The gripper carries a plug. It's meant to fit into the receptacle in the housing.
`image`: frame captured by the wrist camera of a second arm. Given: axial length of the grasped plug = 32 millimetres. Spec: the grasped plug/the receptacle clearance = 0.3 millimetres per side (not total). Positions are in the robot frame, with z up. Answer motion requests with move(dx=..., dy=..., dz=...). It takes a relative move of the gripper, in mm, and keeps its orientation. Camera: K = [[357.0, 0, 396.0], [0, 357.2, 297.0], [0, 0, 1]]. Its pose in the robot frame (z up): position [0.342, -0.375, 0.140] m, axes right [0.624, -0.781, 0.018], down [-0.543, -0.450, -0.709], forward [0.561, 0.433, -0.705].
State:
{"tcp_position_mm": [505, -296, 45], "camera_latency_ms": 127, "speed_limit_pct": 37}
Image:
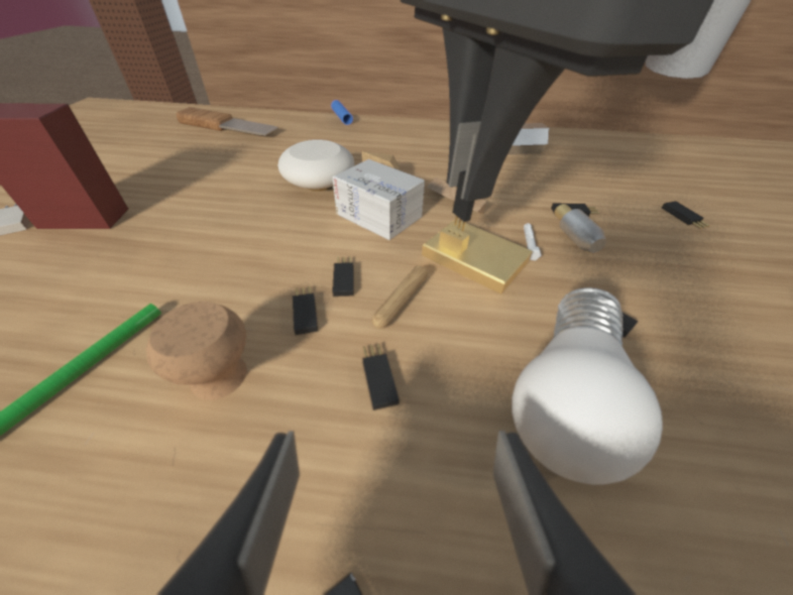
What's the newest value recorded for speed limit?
37%
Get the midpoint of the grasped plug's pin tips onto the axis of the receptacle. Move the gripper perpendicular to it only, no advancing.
move(dx=-2, dy=1, dz=0)
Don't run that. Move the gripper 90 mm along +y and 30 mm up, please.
move(dx=0, dy=90, dz=30)
